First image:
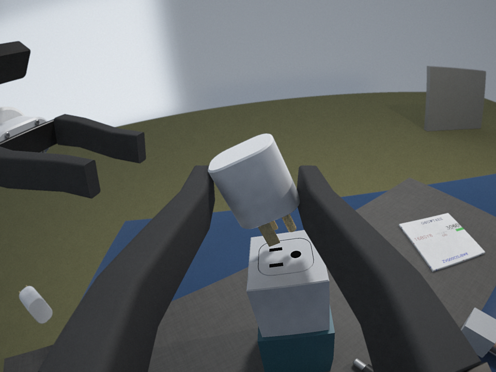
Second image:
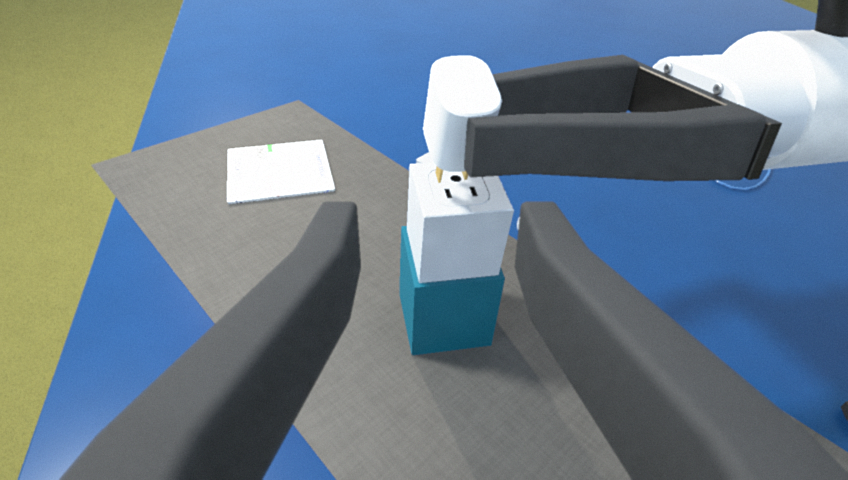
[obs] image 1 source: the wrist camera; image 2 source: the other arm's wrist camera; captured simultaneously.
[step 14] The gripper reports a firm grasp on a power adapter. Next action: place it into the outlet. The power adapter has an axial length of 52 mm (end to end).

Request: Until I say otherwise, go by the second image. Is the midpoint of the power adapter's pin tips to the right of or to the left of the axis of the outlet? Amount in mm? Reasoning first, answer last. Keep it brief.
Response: Leading end at [448, 168], outlet at [458, 185]
Gap along the axis ≈ 10.8 mm
Pushed straight in, it lands at [446, 186]
Its miss has a component of 11.9 px to the left
Scale that way ≈ 2.03 px/mm
Offset = 11.9 / 2.03 = 5.9 mm
Final answer: left, 5.9 mm
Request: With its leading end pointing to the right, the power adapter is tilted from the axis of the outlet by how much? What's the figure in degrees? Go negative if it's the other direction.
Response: -4
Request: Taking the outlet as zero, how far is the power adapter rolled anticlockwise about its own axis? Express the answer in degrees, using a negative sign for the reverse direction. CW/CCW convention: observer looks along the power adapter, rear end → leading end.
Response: +3
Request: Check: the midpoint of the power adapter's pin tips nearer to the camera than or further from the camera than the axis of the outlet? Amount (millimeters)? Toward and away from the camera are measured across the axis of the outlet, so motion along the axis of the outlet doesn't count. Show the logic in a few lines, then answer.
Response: The second image: leading end at [448, 168], outlet at [458, 185]
The first image: leading end at [282, 233], outlet at [285, 255]
Let g be the gap along the axis, d the offset away from the second image's camera, and s the offset to the right in the second image
s ≈ -5.9 mm
In the second image it looks 7.5 mm out along the axis: 0.79 g + 0.62 d + 0.01 s = 7.5
In the first image it looks 0.7 mm across the axis (right is positive): 0.94 d - 0.35 s = 0.7
Solving: g = 10.7 mm, d = -1.5 mm
Final answer: nearer, 1.5 mm
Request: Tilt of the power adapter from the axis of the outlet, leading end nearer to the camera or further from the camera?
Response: further
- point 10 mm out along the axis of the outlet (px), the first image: [282, 242]
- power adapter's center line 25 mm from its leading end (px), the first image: [263, 197]
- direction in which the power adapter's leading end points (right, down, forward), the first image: [0.44, 0.80, 0.40]
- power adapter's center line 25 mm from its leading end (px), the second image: [456, 131]
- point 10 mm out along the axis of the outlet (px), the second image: [460, 169]
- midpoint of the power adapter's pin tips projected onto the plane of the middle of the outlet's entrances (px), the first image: [285, 248]
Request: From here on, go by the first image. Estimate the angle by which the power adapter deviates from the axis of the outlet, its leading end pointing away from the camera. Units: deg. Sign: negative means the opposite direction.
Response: -1
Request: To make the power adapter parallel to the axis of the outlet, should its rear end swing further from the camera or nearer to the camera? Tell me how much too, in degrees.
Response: nearer, 1°
